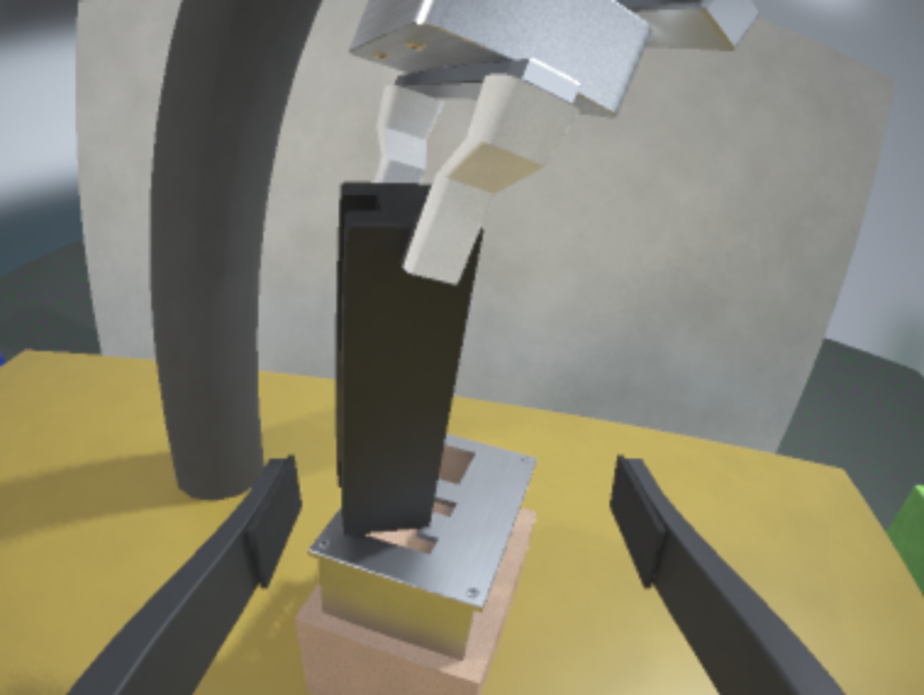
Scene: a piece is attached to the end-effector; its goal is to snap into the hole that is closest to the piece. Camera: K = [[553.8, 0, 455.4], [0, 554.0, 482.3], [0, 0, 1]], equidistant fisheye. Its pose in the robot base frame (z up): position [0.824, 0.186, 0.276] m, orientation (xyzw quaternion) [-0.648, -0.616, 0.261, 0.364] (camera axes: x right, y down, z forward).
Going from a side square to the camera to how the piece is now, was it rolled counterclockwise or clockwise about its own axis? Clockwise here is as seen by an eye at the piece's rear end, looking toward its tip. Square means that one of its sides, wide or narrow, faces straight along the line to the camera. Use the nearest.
counterclockwise
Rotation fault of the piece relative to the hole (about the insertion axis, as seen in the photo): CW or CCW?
CCW
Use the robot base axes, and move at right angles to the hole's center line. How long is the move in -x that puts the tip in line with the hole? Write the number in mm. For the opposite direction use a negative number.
-5
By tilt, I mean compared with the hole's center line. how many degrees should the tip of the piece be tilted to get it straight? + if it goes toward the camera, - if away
+11°
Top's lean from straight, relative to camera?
11° toward the camera.
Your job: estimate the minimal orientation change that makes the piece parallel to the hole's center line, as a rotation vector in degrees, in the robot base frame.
[1, -11, 0]
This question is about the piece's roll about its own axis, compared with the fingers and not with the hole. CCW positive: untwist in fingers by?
+8°
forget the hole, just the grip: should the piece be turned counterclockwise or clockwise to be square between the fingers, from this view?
counterclockwise
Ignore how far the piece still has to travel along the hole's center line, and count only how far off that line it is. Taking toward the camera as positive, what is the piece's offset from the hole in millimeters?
-4 mm
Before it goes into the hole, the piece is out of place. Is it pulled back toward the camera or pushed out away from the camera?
Pushed out
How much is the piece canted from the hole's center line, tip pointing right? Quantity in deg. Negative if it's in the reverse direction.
-1
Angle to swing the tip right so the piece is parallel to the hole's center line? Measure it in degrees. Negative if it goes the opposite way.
+1
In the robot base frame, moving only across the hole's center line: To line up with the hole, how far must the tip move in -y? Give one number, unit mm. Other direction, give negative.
-11
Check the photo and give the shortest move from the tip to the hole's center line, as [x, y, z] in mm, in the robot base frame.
[4.5, 11.1, 0.0]
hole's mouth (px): [405, 515]
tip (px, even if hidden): [381, 500]
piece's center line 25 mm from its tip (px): [383, 462]
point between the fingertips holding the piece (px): [402, 252]
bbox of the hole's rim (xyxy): [353, 482, 454, 553]
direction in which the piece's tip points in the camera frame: [-0.14, 0.66, 0.74]
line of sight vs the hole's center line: 49 degrees
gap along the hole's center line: 5 mm
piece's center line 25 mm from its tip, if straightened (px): [382, 455]
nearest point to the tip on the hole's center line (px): [405, 507]
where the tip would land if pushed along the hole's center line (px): [380, 508]
